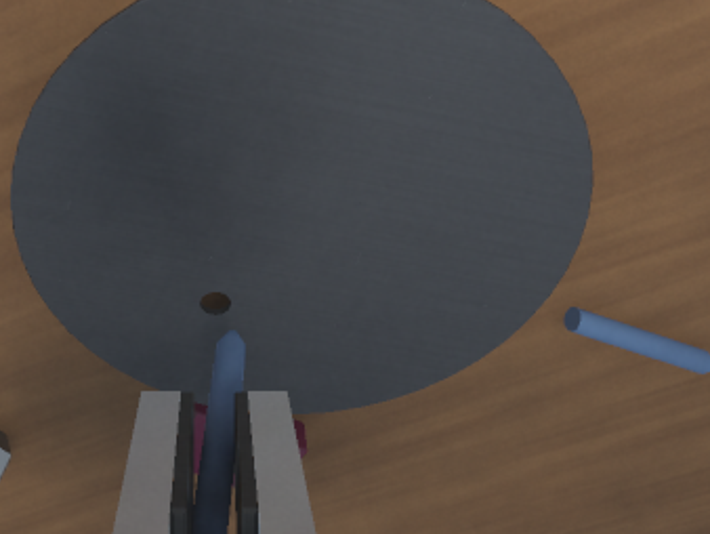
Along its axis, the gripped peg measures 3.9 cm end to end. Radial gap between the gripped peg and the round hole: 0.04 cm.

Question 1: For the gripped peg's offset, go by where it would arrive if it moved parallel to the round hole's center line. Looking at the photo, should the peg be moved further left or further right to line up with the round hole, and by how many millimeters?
Further left, 3 mm
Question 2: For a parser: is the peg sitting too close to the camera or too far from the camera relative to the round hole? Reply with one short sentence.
It is too close to the camera.
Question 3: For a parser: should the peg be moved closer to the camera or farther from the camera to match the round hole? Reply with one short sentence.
It should be moved farther from the camera.
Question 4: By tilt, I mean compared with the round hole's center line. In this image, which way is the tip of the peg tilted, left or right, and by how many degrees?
Right, 7 degrees
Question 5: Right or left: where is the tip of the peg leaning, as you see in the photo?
right
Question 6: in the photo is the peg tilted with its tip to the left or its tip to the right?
right
